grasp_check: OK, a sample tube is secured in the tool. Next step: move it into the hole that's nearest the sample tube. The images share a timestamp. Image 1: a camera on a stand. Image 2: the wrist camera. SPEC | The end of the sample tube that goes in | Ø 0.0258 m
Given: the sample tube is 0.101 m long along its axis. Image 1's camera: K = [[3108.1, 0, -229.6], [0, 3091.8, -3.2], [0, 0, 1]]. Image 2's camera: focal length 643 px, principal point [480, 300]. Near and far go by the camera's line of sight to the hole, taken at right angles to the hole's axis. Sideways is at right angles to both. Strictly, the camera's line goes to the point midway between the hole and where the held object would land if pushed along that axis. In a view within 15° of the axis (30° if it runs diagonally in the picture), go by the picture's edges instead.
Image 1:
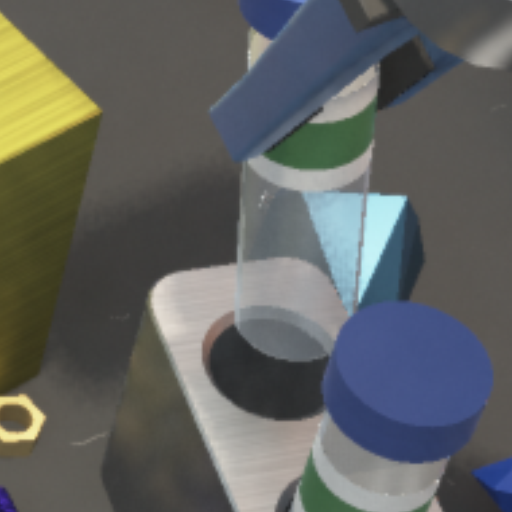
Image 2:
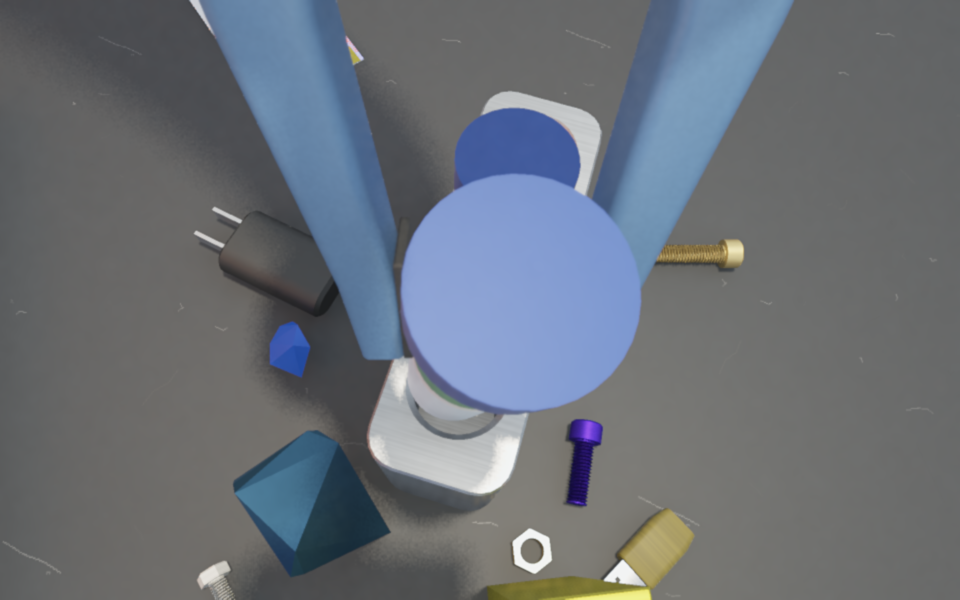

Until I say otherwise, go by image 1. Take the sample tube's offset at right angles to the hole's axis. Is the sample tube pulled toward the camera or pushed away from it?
pushed
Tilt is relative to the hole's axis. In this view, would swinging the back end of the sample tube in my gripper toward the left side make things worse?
Yes
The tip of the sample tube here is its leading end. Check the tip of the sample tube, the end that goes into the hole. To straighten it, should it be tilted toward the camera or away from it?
Away from it
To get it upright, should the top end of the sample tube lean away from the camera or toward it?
toward
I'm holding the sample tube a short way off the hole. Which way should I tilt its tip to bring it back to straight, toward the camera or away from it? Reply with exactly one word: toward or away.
away
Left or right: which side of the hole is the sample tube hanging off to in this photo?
right
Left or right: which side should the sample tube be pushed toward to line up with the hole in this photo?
left
